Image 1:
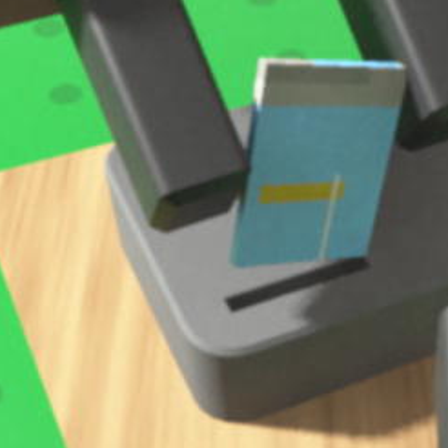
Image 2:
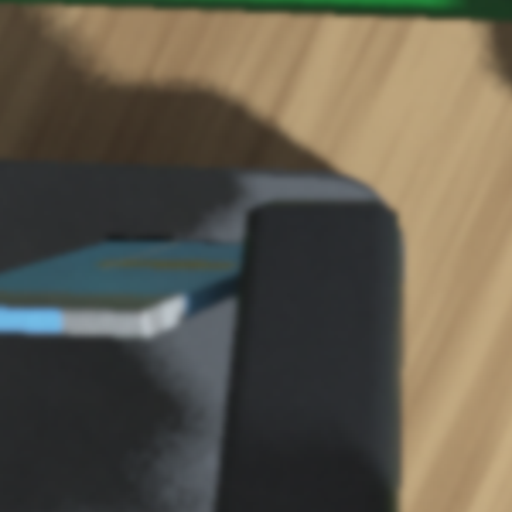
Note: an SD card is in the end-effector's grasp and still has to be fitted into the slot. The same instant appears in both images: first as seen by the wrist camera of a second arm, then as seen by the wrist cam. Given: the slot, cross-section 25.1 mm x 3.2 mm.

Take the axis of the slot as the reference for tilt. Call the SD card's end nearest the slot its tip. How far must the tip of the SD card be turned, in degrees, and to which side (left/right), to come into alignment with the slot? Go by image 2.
17 degrees, left

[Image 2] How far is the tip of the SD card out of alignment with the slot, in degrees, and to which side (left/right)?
17 degrees, right

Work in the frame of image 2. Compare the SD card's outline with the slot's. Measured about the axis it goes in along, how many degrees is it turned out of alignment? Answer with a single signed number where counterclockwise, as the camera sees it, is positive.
+3 degrees

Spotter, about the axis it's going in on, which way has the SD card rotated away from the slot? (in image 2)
Counterclockwise

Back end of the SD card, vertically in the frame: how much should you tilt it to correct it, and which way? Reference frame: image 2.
12°, up
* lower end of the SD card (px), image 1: (299, 259)
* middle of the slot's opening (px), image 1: (299, 282)
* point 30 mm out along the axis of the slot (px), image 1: (299, 137)
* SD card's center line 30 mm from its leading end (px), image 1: (335, 76)
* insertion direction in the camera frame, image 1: [-0.06, 0.61, 0.79]
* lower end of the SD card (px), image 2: (206, 252)
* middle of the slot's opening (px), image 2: (216, 253)
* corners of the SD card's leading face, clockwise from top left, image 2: (109, 241), (306, 244), (308, 263), (111, 260)
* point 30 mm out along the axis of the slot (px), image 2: (148, 243)
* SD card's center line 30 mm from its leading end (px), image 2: (34, 314)
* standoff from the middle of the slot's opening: 5 mm
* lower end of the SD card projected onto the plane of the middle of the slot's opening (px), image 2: (216, 253)
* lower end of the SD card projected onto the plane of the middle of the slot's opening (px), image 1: (299, 281)
